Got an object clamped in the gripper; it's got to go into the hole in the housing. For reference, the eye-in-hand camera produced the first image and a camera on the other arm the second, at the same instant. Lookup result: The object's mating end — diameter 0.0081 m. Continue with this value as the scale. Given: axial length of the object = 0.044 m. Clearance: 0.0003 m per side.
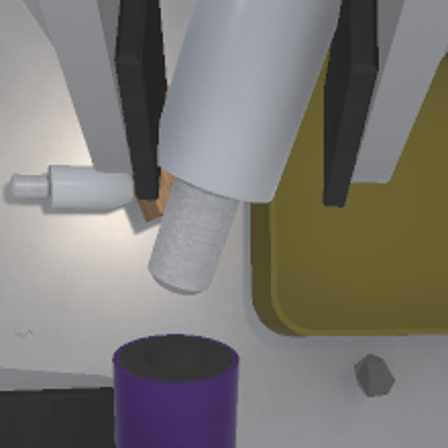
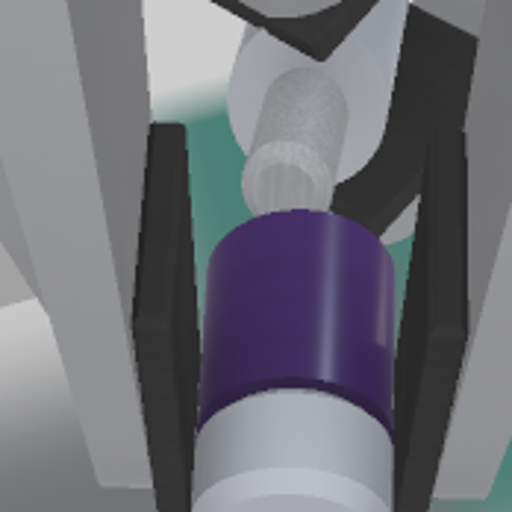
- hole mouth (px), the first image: (176, 357)
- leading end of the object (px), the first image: (176, 284)
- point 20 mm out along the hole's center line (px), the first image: (176, 198)
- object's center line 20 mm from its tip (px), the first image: (229, 123)
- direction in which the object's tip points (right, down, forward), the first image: [-0.33, 0.82, 0.48]
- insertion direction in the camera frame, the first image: [-0.03, 0.88, 0.48]
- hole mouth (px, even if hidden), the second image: (300, 282)
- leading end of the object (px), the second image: (285, 195)
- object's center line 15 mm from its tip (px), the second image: (308, 101)
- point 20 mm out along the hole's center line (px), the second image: (308, 88)
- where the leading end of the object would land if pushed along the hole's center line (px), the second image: (281, 285)
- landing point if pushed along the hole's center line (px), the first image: (176, 352)
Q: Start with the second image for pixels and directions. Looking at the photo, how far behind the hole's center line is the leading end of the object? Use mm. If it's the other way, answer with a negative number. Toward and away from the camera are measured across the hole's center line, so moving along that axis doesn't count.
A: 0
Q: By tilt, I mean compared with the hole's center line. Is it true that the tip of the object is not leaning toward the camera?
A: No
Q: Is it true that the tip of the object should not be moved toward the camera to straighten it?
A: Yes
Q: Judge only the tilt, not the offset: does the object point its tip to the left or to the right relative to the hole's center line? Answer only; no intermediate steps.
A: left
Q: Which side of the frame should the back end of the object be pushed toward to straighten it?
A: Left
